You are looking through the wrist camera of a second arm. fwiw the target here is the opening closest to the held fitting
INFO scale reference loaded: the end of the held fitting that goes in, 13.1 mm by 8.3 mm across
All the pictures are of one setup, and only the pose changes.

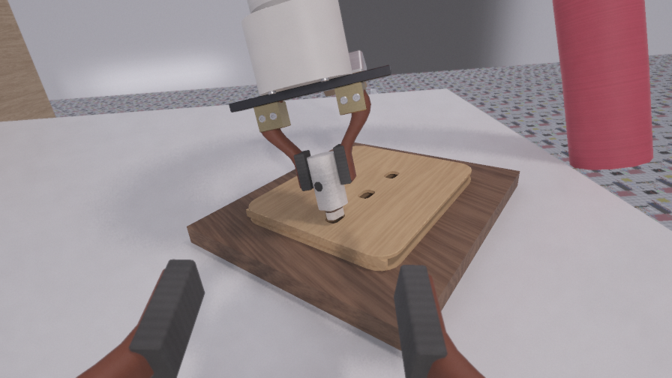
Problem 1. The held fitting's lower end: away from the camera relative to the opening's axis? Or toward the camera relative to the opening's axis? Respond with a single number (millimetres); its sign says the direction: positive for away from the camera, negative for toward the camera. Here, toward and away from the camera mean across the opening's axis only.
-1.6
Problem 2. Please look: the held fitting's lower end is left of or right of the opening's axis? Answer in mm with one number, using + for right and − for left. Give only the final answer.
0.5
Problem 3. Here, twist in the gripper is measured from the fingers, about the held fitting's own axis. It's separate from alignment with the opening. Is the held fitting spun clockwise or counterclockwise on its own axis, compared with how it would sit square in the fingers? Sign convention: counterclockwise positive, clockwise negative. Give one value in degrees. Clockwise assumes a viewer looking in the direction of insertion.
-27

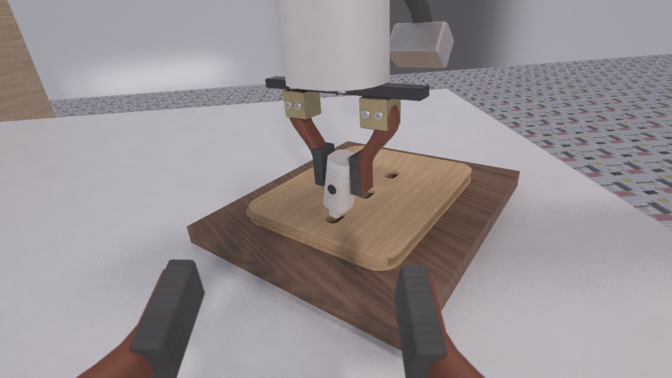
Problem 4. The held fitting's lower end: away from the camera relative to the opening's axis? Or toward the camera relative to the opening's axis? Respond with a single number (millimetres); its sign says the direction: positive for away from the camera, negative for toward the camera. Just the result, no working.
-0.3
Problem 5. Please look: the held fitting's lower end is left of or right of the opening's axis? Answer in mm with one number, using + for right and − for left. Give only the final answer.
1.8
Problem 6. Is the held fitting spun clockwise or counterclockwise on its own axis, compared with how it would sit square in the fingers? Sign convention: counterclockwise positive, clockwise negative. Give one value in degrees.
0

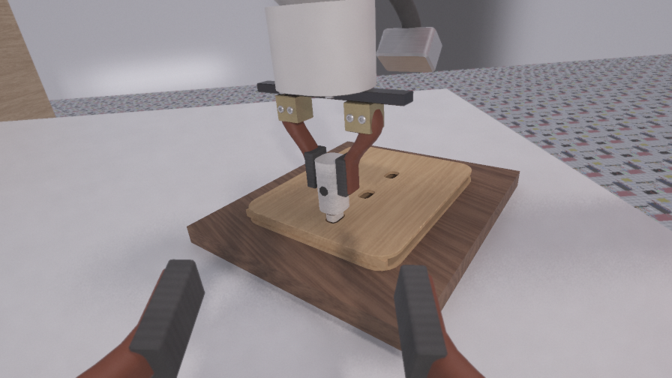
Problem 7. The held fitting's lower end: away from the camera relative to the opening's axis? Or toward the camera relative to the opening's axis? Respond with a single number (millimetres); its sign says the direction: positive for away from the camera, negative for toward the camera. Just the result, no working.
0.0
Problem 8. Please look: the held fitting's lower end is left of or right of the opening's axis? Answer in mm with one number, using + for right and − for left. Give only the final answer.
0.0
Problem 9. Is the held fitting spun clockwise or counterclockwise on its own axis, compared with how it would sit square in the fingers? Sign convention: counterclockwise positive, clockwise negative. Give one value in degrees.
0

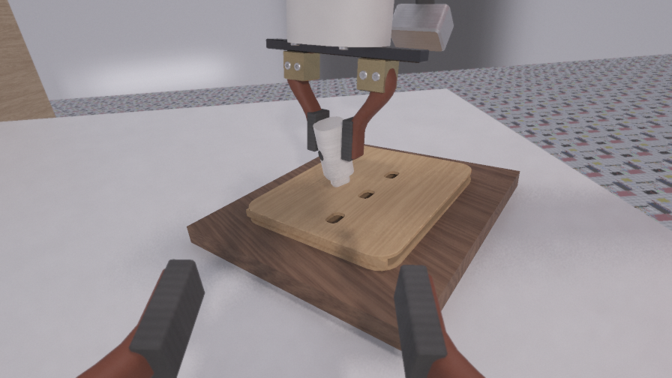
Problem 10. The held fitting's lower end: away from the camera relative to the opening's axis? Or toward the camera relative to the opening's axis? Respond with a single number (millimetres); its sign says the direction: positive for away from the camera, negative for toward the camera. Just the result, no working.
7.7
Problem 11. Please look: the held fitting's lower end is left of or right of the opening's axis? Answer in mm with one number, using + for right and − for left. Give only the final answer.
5.5
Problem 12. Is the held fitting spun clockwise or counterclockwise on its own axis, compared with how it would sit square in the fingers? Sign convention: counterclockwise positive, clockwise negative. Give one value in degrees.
-29

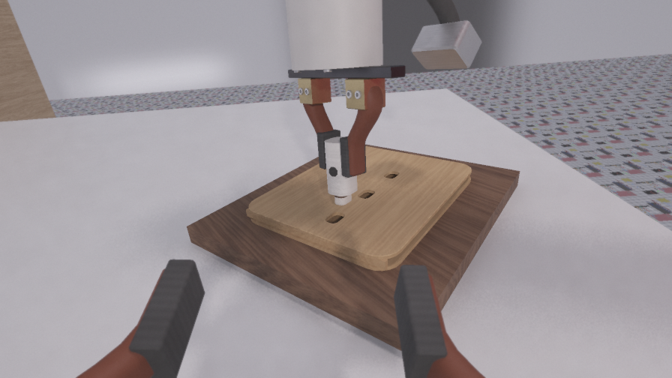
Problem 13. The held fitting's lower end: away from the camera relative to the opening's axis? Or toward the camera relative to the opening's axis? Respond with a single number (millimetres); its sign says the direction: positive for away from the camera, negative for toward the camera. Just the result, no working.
6.4
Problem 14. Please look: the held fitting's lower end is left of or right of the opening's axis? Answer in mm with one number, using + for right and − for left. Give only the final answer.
6.6
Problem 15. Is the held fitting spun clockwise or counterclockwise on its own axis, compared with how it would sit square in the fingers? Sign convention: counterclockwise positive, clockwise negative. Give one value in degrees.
20

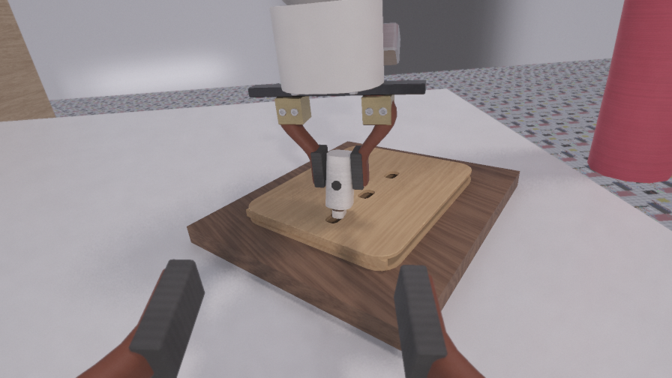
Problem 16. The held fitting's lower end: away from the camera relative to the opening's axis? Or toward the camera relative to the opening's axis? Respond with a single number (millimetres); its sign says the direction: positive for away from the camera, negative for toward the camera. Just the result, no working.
1.2
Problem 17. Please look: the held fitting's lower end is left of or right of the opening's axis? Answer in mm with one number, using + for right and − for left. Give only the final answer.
2.9
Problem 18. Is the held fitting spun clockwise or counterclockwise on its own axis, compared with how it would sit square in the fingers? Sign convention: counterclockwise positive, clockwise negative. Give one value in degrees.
0

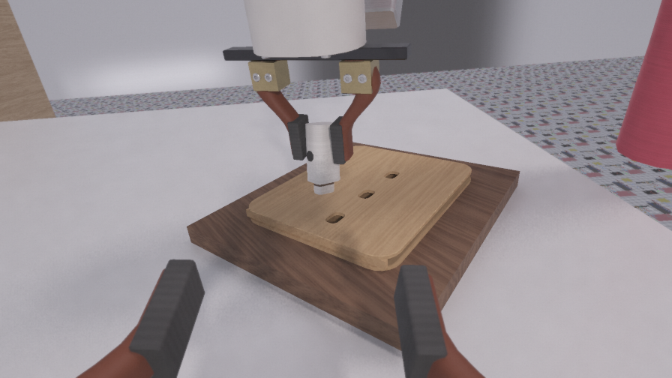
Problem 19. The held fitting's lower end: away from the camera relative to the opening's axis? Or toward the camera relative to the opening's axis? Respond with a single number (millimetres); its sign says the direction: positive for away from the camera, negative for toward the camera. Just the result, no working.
-6.6
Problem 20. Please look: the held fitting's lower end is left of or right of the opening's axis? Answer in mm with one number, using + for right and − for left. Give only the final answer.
-6.0
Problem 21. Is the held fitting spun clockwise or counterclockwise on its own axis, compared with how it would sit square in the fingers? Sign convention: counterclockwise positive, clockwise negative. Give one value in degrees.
-31

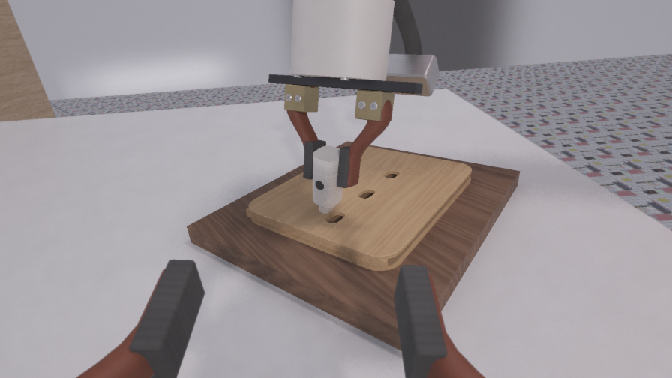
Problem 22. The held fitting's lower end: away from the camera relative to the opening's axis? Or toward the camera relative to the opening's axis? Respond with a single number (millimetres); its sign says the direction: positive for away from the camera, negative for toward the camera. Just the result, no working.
6.8
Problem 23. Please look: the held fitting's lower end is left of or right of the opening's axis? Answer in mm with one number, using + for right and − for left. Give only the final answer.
-5.3
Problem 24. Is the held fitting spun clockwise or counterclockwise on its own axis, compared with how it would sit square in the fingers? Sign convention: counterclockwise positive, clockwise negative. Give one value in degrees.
0
